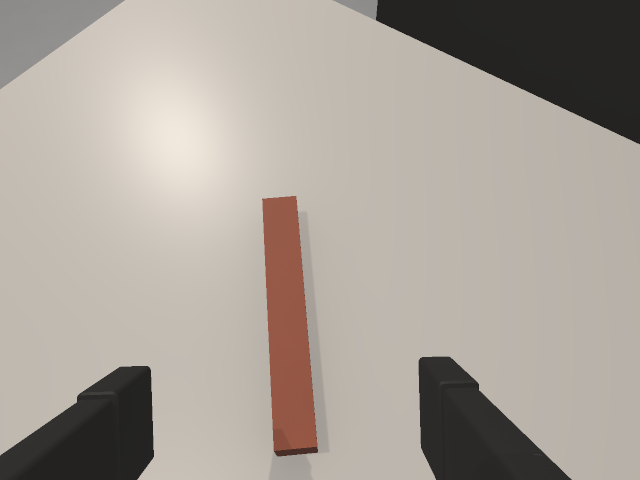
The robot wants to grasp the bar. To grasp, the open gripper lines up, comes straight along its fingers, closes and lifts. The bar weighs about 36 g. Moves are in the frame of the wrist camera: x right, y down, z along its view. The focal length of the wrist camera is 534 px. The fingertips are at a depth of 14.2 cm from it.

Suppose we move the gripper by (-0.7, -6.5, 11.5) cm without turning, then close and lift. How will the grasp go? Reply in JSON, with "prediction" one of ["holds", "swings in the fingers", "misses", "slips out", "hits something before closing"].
{"prediction": "misses"}

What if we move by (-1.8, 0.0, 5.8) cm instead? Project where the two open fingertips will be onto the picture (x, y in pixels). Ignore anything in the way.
(153, 362) and (342, 356)

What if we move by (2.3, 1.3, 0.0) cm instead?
(237, 459) and (503, 451)

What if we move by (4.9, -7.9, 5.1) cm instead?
(332, 148) and (528, 142)

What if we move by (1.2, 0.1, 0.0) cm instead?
(196, 416) and (462, 408)

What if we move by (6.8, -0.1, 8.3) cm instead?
(374, 346) and (543, 340)

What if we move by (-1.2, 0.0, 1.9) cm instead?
(131, 392) and (366, 384)
